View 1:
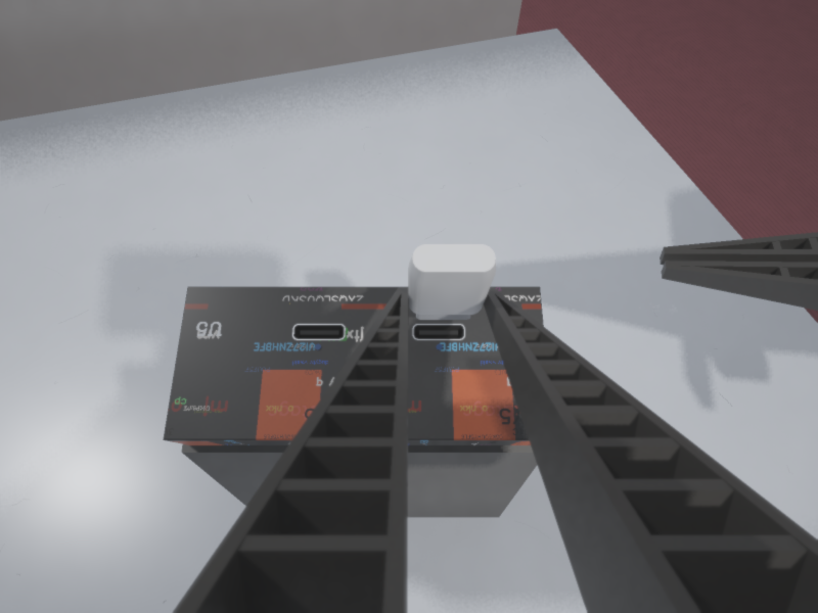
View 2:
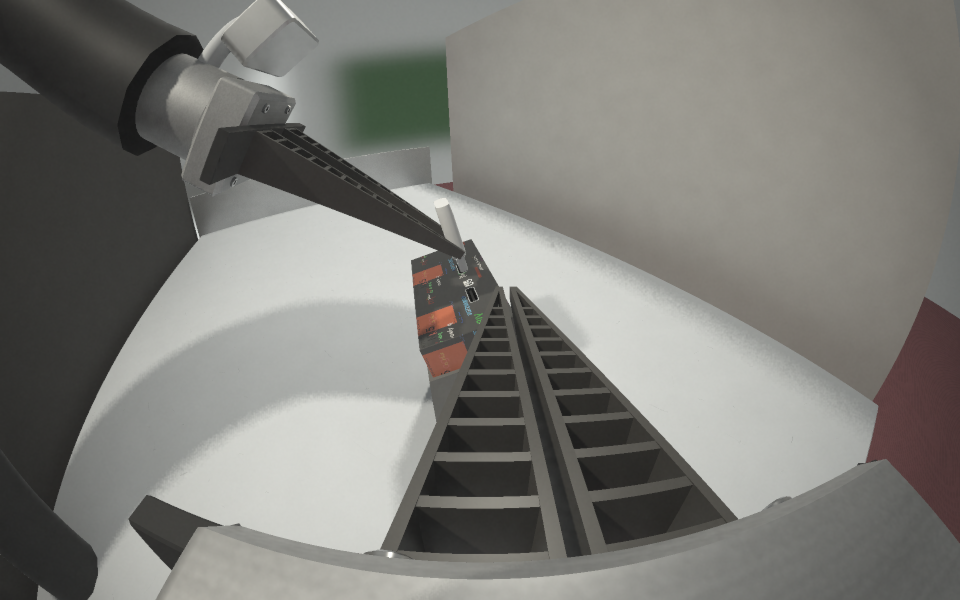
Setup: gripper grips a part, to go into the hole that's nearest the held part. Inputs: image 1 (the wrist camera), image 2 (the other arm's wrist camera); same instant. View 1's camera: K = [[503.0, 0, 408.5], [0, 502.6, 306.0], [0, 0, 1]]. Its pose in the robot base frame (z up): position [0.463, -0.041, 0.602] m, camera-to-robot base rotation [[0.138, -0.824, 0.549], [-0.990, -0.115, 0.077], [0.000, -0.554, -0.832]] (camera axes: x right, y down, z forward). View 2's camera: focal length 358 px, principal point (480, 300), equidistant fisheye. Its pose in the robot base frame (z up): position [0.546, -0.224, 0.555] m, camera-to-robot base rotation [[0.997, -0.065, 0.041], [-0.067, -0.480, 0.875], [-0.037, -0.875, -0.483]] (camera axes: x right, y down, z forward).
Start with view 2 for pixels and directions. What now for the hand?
It's lined up and straight, so push it straight in.
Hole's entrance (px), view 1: (438, 331)
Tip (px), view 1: (443, 312)
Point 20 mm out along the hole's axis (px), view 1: (442, 312)
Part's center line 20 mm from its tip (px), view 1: (448, 287)
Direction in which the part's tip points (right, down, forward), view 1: [0.00, 0.34, 0.94]
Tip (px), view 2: (462, 265)
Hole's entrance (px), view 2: (471, 294)
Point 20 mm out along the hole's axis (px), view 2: (461, 264)
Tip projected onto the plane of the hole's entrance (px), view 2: (472, 294)
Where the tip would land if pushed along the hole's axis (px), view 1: (439, 331)
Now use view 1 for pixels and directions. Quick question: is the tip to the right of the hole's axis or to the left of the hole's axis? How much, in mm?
0.2 mm right
